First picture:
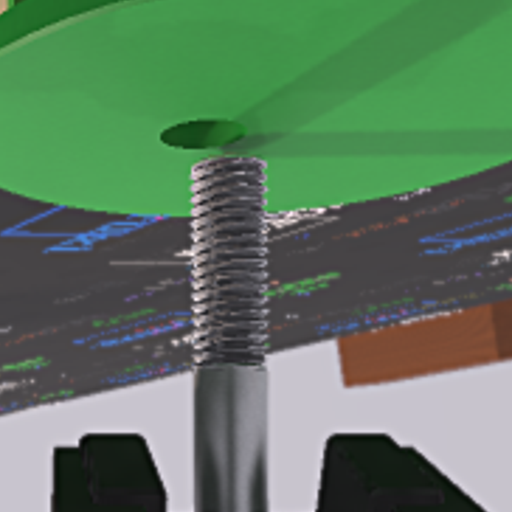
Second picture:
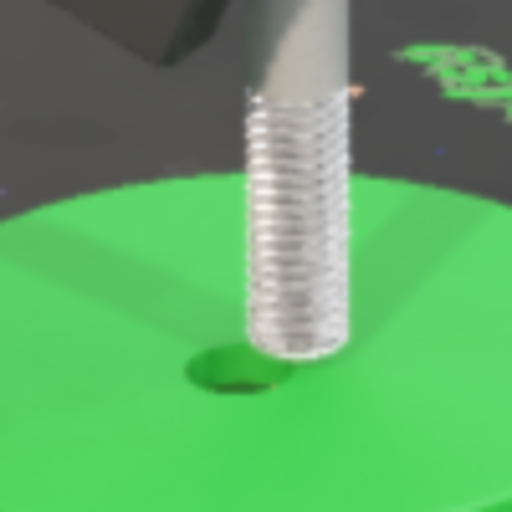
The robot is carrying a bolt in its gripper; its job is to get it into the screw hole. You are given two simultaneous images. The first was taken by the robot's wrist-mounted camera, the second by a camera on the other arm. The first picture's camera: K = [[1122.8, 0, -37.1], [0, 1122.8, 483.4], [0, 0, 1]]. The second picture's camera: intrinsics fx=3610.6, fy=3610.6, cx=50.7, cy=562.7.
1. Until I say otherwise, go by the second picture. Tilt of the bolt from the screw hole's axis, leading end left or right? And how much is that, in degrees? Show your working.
Leading end at (298, 338)
20 mm back along its center line: (297, 104)
If it were straight, that would be at (293, 104)
The difference has a component of 4.7 px right
At about 13.17 px/mm, that's 4.7 / 13.17 = 0.4 mm
Its rear end leans asin(0.4 / 20) = 1° that way, so its leading end points left
Answer: Left, 1°

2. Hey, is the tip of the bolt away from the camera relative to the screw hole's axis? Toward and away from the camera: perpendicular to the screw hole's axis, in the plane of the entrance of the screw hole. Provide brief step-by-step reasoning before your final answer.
The second picture: leading end at (298, 338), screw hole at (239, 369)
The first picture: leading end at (228, 164), screw hole at (203, 134)
Let g be the gap along the axis, d the offset away from the second picture's camera, and s the offset to the right in the second picture
s ≈ 4.7 mm
In the second picture it looks 2.2 mm out along the axis: 0.89 g + 0.46 d = 2.2
In the first picture it looks 2.5 mm across the axis (right is positive): 0.96 d + 0.28 s = 2.5
Solving: g = 1.8 mm, d = 1.2 mm
Answer: Yes

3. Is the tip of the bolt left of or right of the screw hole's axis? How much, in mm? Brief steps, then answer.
Leading end at (298, 338), screw hole at (239, 369)
Gap along the axis ≈ 1.9 mm
Pushed straight in, it lands at (299, 359)
Its miss has a component of 60.1 px right
Scale that way ≈ 12.66 px/mm
Offset = 60.1 / 12.66 = 4.7 mm
Answer: Right, 4.7 mm
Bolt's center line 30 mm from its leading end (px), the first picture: (230, 448)
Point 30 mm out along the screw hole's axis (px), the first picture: (206, 427)
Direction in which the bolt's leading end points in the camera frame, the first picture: [0.00, -1.00, 0.02]
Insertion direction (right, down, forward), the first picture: [0.00, -1.00, 0.04]
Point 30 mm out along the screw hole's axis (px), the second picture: (227, 12)
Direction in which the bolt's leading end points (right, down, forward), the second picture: [0.04, 0.86, 0.51]
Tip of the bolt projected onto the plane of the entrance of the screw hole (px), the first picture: (228, 146)
